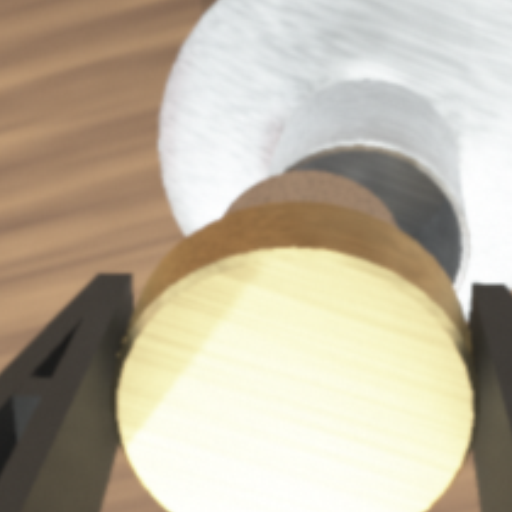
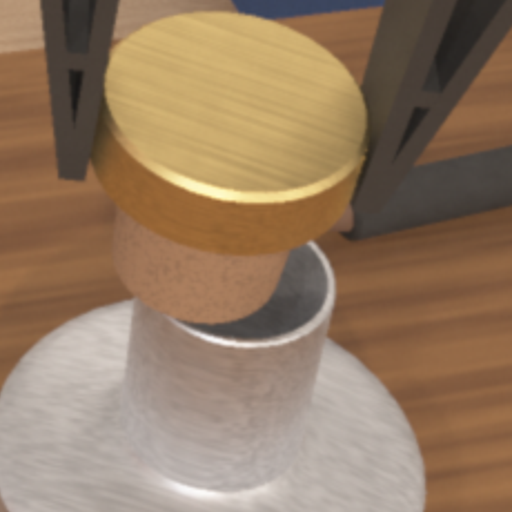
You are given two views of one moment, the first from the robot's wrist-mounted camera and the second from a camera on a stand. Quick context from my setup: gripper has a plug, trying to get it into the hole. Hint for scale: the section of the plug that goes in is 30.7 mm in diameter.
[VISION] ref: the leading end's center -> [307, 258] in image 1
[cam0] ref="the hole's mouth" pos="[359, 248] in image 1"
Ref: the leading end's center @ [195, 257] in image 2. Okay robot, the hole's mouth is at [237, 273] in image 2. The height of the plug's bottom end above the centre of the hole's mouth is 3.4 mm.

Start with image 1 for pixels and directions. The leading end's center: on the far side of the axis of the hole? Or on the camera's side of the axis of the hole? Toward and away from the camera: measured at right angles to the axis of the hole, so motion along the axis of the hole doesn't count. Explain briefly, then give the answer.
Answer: Image 1: leading end at [307, 258], hole at [359, 248]
Image 2: leading end at [195, 257], hole at [237, 273]
Let g be the gap along the axis, d the offset away from image 1's camera, and s the offset to the right in image 1
s ≈ -7.5 mm
In image 1 it looks 2.3 mm out along the axis: 0.4 g + 0.92 d + 0.05 s = 2.3
In image 2 it looks 1.2 mm out along the axis: 0.73 g - 0.68 d + 0.04 s = 1.2
Solving: g = 3.4 mm, d = 1.4 mm
Answer: Far side
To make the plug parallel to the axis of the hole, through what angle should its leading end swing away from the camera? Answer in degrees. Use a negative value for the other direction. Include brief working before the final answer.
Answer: If it were straight, the plug would be seen about 24° from end-on
It's seen about 29° from end-on
Its back end leans 29 - 24 = 5° away from the camera, so its leading end points towards the camera
Answer: +5
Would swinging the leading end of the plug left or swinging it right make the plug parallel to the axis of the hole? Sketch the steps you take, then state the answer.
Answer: Leading end at [307, 258]
30 mm back along its center line: [298, 376]
If it were straight, that would be at [286, 358]
The difference has a component of 14.4 px right
At about 8.2 px/mm, that's 14.4 / 8.2 = 1.8 mm
Its back end leans asin(1.8 / 30) = 3° that way, so its leading end points left
Answer: Right
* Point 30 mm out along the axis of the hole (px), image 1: [350, 343]
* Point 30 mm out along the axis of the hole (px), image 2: [260, 139]
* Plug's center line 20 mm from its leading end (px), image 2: [215, 176]
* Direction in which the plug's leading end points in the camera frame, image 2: [-0.06, 0.73, 0.68]
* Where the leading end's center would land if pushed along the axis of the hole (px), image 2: [193, 272]
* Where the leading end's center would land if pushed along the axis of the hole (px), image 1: [309, 249]
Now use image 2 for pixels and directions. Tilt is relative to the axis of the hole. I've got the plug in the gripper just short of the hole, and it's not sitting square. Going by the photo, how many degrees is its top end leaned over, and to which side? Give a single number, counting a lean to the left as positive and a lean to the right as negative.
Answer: -4°
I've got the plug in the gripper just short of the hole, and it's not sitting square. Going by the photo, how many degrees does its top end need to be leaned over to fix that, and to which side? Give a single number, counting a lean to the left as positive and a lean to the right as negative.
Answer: 4°
